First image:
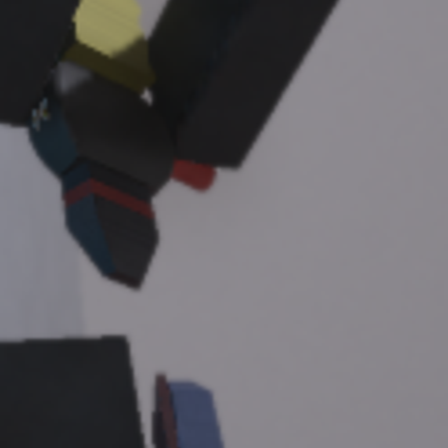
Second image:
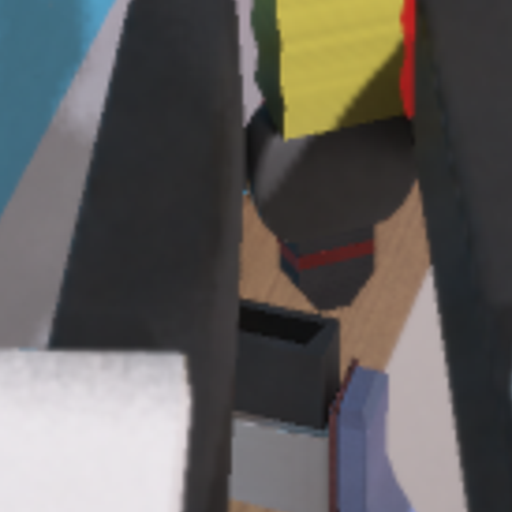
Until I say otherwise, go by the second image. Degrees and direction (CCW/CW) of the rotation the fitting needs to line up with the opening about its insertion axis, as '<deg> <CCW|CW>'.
35 CW
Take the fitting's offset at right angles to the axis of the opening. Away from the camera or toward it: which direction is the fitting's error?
Toward the camera.
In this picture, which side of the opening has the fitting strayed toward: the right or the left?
It has strayed toward the right.
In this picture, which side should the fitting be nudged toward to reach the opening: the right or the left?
It should be nudged toward the left.
